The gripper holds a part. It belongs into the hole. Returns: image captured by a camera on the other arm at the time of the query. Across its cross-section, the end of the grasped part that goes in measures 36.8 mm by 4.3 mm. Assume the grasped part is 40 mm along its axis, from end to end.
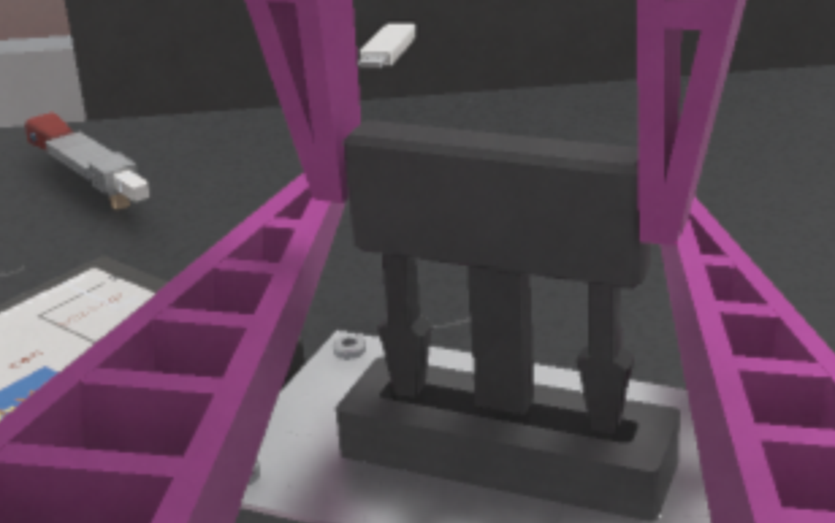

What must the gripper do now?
It's lined up and straight, so slide it straight in.

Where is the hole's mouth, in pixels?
(505, 409)

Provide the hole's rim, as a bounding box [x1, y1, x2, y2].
[376, 377, 640, 444]

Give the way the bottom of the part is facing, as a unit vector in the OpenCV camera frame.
[0.04, 0.93, 0.38]

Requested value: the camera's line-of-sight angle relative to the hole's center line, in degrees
55

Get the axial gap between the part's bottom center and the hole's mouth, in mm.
0.9

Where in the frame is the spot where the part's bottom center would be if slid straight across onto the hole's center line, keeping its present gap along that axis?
(505, 404)

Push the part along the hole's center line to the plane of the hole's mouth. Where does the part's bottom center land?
(505, 409)

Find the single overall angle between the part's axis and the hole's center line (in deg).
0
